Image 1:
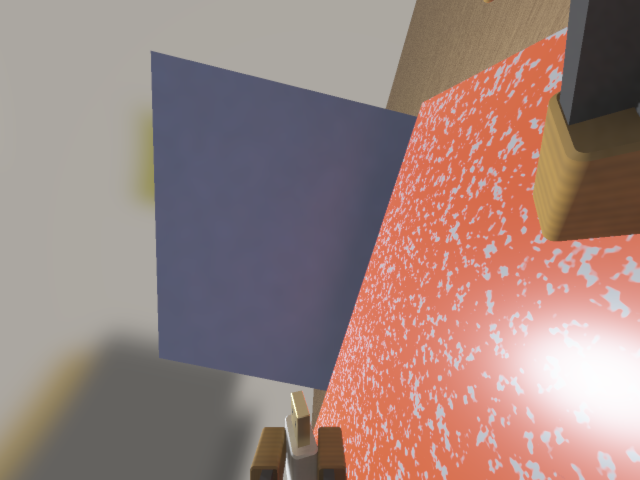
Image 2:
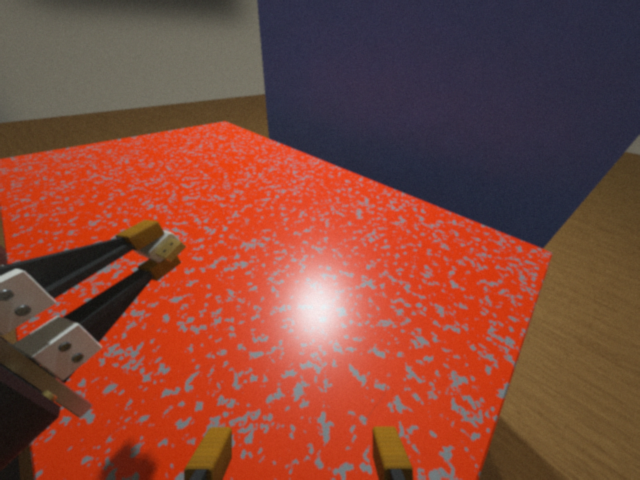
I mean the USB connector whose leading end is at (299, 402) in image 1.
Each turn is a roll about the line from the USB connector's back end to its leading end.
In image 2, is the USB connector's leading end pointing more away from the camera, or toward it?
Toward
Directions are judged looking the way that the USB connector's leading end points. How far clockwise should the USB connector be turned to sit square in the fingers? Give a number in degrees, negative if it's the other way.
-16.9
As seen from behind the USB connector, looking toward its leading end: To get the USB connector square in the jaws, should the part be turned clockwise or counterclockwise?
Counterclockwise
